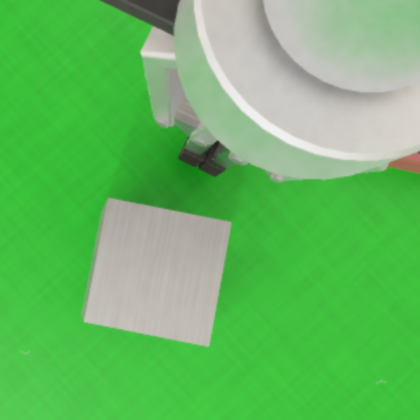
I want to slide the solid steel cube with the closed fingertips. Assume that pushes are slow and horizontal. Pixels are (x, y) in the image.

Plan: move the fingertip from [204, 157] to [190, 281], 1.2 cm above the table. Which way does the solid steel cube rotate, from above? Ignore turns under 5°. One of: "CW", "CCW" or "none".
CW
